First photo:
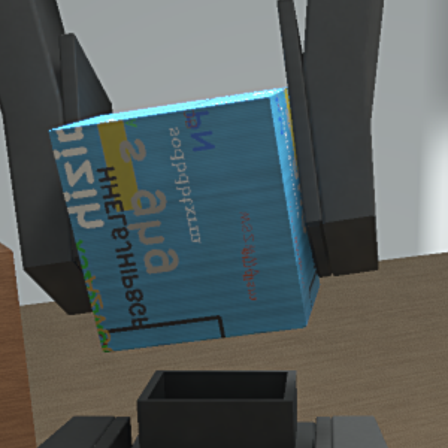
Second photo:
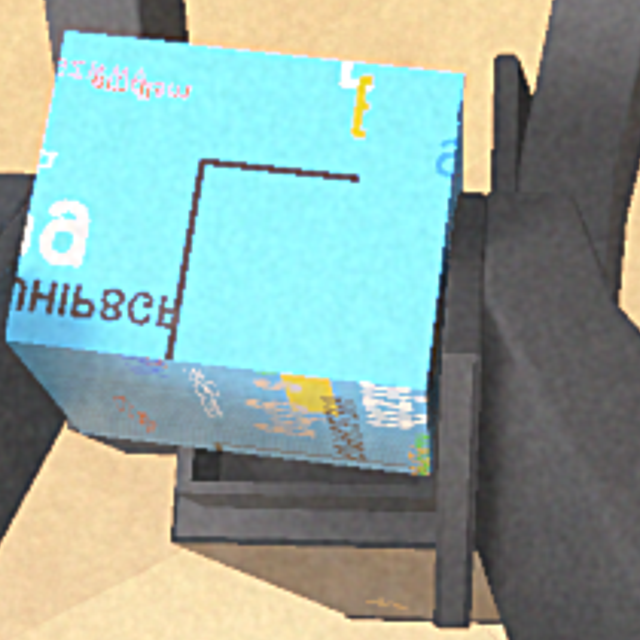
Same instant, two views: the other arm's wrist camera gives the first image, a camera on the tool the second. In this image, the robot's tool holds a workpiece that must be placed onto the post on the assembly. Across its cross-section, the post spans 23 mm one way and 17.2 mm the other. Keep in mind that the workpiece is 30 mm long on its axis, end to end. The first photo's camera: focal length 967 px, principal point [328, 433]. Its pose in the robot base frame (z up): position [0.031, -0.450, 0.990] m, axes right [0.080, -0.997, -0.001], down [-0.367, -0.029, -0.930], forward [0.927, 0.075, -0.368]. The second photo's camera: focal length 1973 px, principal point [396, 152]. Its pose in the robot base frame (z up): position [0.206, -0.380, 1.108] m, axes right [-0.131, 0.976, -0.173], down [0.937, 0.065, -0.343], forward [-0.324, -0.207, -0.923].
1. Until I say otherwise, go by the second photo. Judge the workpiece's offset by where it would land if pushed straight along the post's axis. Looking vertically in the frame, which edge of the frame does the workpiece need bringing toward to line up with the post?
The bottom edge
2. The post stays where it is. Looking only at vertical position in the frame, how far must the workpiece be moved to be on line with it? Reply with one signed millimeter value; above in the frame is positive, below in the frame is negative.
-4 mm
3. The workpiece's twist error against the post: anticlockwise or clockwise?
The twist error is clockwise.
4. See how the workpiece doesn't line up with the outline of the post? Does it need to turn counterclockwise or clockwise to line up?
counterclockwise
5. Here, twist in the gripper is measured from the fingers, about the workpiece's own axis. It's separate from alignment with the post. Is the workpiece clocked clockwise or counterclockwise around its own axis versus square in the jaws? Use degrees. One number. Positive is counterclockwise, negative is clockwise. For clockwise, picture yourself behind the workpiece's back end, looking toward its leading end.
-4.4
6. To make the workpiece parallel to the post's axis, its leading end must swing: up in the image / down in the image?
up
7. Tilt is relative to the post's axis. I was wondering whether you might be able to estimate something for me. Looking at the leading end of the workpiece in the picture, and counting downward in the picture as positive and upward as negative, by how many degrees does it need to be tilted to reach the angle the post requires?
-2.4°
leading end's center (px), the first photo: [218, 318]
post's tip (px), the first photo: [220, 384]
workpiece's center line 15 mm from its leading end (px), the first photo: [198, 216]
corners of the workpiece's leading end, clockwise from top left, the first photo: [144, 309], [320, 286], [306, 328], [103, 353]
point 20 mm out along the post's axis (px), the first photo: [215, 255]
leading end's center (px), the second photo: [275, 319]
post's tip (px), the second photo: [308, 396]
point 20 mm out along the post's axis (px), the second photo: [253, 348]
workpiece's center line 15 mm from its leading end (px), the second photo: [258, 266]
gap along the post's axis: 11 mm
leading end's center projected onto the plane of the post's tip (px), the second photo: [305, 348]
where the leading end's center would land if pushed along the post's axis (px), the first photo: [221, 392]
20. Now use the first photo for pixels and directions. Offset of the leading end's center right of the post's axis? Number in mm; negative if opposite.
0
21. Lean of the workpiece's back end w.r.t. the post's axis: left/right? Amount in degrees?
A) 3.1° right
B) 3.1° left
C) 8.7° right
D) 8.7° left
D
